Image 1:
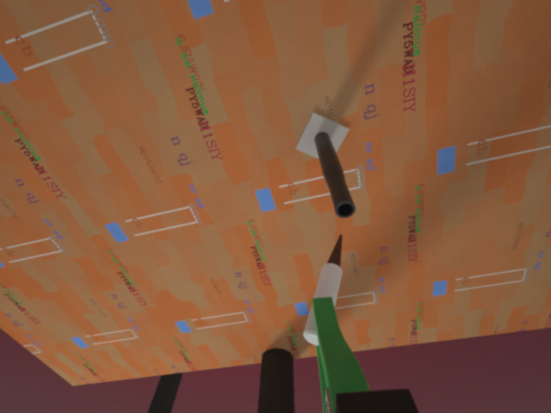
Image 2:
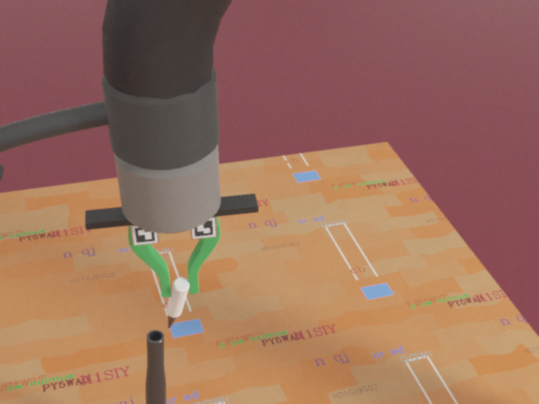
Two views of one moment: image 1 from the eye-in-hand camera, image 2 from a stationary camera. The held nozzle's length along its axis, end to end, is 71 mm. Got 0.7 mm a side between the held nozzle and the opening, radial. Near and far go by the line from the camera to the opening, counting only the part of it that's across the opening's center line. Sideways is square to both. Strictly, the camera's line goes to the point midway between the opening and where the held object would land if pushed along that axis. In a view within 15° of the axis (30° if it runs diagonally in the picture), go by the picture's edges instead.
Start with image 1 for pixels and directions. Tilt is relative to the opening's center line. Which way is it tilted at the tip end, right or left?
right
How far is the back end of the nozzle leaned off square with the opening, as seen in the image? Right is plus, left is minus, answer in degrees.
-19°
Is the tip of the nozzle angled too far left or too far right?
Too far right
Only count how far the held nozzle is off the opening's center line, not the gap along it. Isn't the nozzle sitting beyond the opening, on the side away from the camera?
Yes
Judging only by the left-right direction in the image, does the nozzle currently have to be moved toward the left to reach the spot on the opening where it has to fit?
No
